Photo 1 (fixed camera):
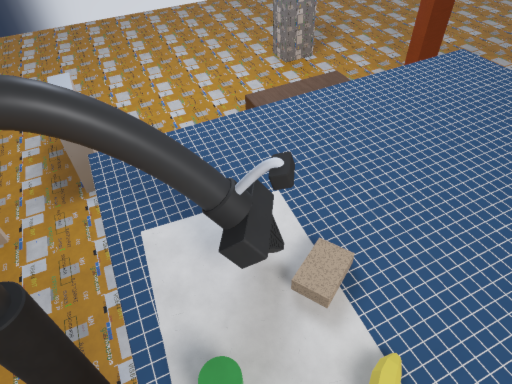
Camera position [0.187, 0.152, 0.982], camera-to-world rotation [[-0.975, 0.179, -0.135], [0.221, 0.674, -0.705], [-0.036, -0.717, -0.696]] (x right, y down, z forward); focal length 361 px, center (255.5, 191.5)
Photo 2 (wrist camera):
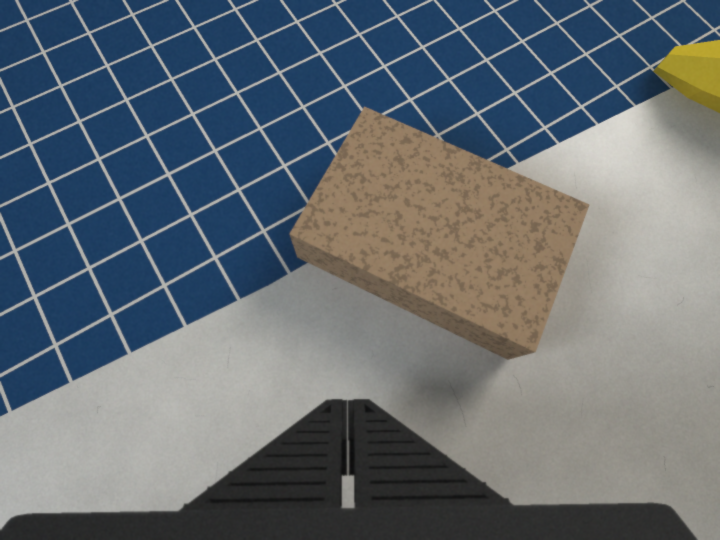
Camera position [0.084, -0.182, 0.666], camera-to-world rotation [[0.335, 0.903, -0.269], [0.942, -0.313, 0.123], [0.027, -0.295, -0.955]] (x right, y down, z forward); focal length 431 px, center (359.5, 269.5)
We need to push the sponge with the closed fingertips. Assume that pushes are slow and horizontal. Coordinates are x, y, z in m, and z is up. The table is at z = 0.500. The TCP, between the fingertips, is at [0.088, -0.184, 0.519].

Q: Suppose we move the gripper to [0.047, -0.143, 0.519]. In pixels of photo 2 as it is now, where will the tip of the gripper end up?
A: [417, 263]

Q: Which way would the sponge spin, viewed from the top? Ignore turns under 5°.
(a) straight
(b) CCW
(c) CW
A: a
